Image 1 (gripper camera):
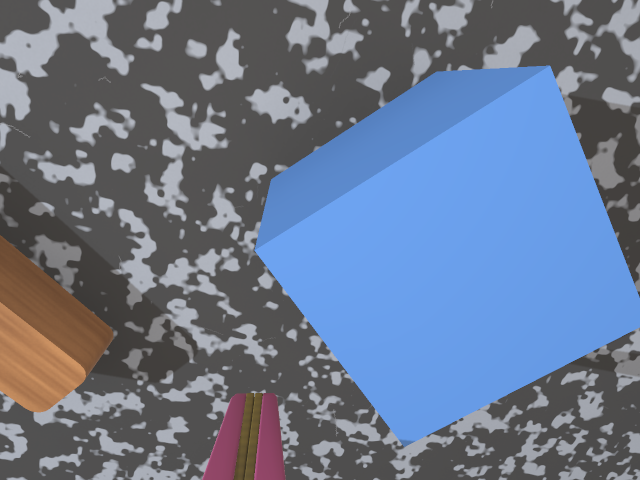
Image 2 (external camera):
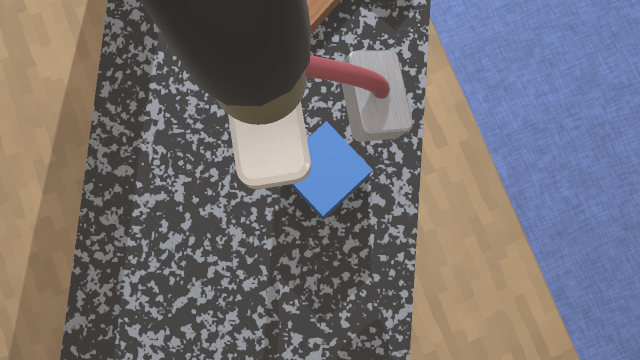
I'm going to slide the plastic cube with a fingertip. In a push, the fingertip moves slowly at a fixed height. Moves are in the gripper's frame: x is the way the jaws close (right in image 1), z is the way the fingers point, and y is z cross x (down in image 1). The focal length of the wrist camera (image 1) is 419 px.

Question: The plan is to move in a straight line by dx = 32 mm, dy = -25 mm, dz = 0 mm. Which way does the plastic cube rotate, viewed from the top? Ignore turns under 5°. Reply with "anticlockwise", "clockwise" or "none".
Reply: none

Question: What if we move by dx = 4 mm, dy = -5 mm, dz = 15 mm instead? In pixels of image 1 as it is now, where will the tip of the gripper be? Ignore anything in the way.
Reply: (272, 344)

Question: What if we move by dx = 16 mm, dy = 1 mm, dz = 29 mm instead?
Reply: (314, 336)
